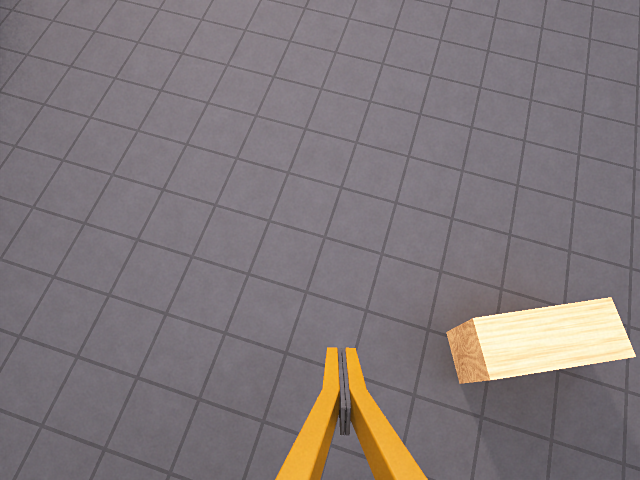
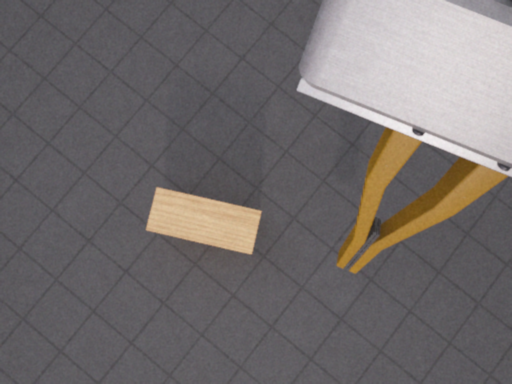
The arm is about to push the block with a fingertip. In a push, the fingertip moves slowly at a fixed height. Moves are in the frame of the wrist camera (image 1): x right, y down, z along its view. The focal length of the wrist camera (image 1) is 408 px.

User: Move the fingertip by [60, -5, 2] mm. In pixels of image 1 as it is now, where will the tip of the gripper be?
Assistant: [476, 346]

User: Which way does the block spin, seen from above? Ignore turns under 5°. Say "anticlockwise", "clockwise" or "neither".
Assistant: neither

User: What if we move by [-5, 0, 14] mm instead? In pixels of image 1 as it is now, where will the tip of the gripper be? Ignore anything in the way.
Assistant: [329, 350]

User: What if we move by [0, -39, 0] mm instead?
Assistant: [340, 270]

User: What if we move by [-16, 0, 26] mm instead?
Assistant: [306, 344]

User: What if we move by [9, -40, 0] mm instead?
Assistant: [360, 267]
